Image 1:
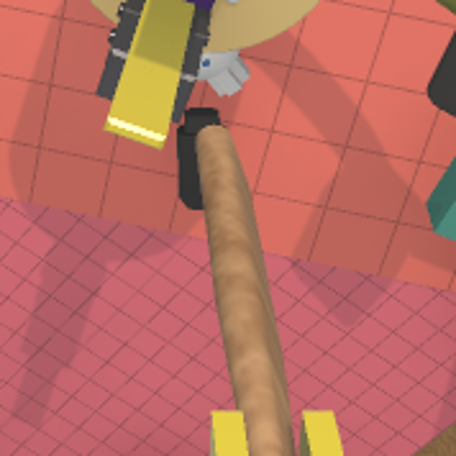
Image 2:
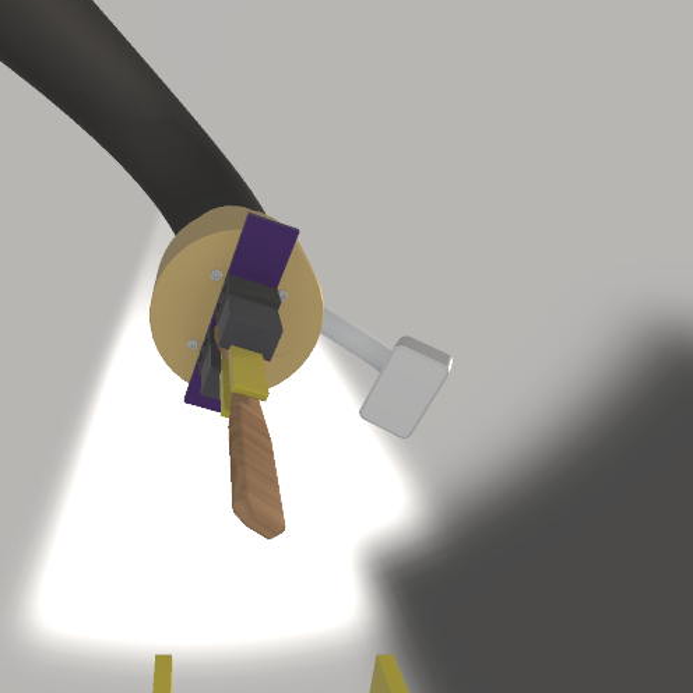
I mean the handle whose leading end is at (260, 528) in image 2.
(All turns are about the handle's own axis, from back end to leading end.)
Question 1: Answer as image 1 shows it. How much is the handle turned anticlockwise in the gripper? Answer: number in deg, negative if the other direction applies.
19
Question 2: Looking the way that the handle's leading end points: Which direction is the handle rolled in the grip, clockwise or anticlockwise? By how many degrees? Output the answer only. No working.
Anticlockwise, 19°
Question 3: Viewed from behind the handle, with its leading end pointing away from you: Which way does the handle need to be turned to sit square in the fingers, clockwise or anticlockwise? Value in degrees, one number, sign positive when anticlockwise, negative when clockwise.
-19
